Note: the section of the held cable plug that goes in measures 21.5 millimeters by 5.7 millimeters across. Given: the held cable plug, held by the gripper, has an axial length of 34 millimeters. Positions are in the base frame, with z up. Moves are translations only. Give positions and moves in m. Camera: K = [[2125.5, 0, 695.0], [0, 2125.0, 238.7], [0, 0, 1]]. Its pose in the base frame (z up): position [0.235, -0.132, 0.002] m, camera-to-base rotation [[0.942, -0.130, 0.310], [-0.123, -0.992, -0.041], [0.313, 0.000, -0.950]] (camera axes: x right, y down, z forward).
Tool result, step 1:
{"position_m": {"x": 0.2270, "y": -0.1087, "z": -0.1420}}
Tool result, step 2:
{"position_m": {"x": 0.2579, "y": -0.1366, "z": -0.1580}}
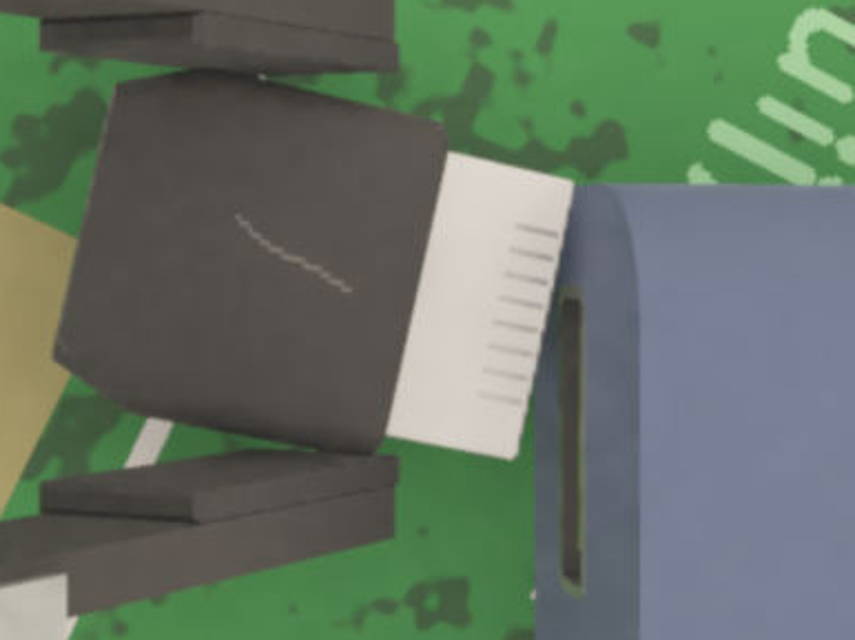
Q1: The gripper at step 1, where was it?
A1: {"x": 0.2270, "y": -0.1087, "z": -0.1420}
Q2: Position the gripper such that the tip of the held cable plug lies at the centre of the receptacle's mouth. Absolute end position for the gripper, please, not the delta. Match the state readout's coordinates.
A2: {"x": 0.2591, "y": -0.1461, "z": -0.1570}
